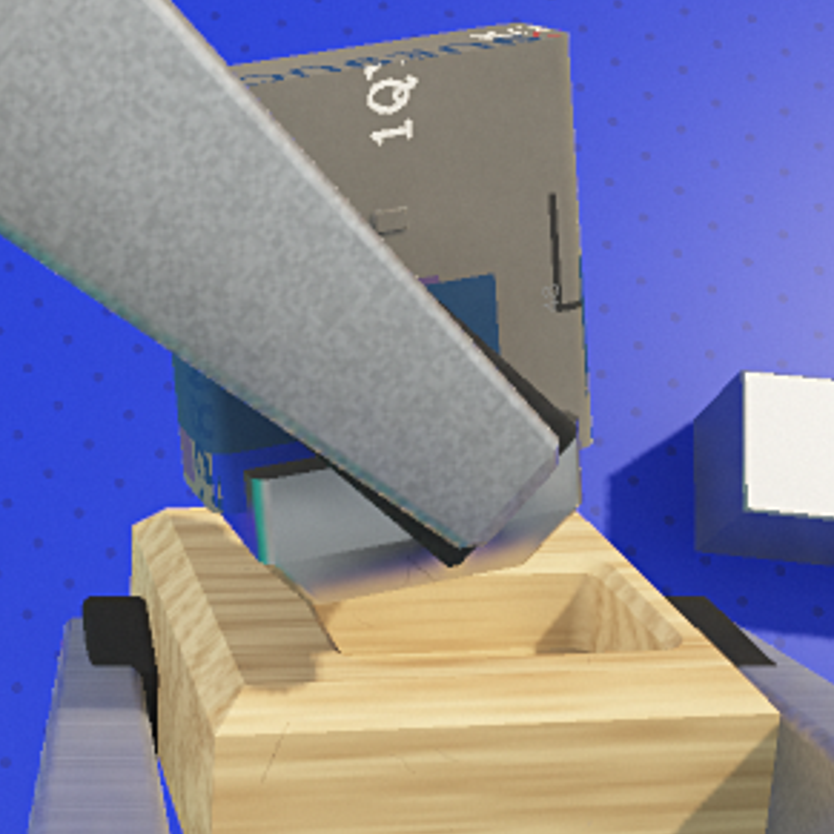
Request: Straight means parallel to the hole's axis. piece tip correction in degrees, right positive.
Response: -8
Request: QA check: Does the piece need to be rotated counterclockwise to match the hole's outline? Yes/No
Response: No
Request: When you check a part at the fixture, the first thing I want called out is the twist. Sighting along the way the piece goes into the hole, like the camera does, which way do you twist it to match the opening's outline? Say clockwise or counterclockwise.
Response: clockwise
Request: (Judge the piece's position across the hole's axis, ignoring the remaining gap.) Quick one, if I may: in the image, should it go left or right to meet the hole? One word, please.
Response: right
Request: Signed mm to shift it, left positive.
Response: -6.3 mm
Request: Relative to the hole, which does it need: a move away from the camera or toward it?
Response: away
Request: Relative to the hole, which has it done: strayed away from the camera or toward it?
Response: toward
